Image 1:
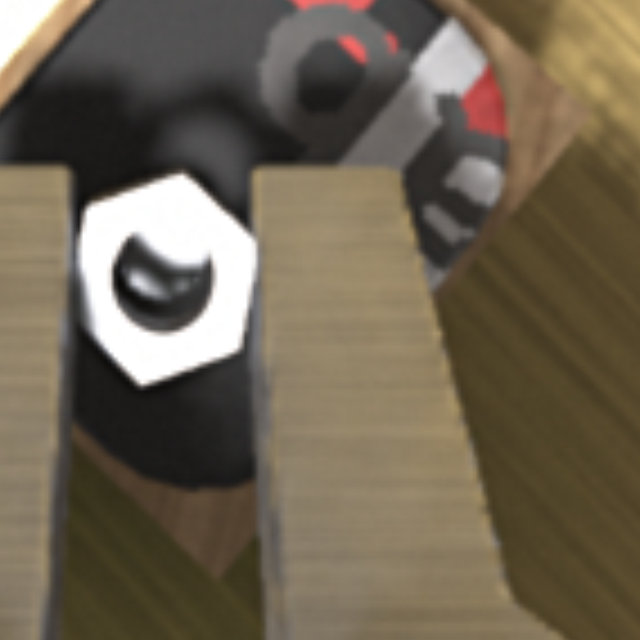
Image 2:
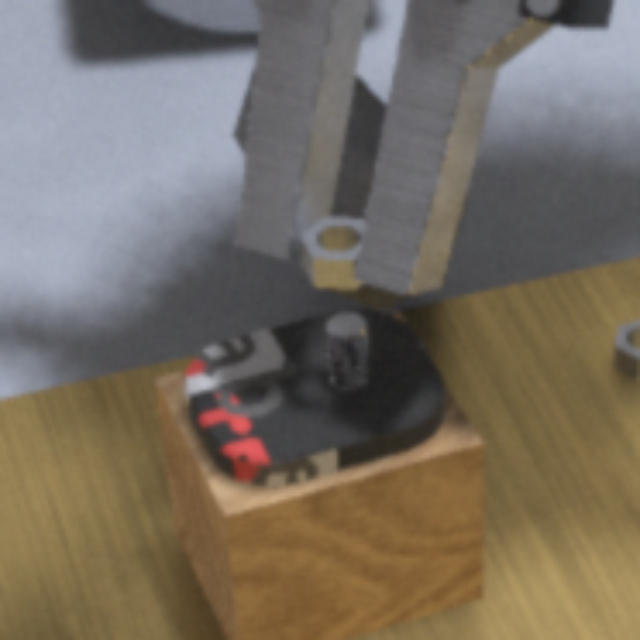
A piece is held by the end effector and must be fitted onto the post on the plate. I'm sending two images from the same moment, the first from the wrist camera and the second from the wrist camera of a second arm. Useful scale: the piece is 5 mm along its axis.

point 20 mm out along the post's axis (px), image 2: (339, 207)
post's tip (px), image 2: (346, 324)
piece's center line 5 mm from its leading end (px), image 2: (338, 239)
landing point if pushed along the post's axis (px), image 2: (343, 327)
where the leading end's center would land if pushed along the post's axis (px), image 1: (162, 235)
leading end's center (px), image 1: (162, 263)
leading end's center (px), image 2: (340, 268)
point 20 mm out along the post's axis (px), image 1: (162, 309)
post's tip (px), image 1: (162, 249)
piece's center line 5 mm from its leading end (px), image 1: (162, 277)
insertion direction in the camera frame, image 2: [0.03, 0.61, 0.79]
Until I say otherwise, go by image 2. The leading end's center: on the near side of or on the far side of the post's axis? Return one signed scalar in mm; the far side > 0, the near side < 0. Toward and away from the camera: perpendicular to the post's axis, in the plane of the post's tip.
-1
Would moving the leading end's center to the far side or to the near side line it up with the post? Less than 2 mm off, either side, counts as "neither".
neither
